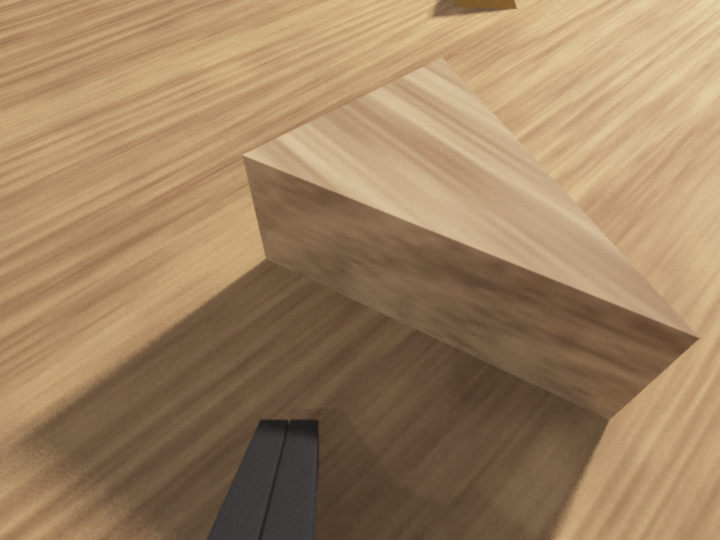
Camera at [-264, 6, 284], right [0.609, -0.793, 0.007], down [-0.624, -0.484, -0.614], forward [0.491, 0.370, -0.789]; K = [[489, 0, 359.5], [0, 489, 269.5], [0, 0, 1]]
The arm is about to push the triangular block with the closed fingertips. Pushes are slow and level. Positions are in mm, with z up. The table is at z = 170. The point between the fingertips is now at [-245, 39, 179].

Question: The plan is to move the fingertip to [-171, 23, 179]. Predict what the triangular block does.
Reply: It slides, and turns counterclockwise by about 40° (seen from above).

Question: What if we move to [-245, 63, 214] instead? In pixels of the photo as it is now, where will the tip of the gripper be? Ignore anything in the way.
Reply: [167, 289]

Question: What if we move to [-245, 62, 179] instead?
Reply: [214, 378]
